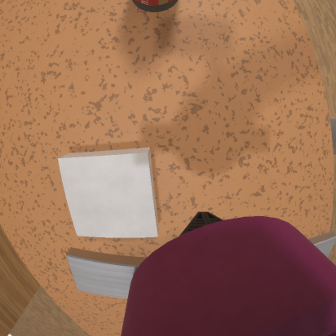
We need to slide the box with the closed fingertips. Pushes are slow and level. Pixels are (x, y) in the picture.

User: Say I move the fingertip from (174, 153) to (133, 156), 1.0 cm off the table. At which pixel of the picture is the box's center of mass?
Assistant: (110, 195)

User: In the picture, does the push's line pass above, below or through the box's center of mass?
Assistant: Above it

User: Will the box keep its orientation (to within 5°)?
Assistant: No.
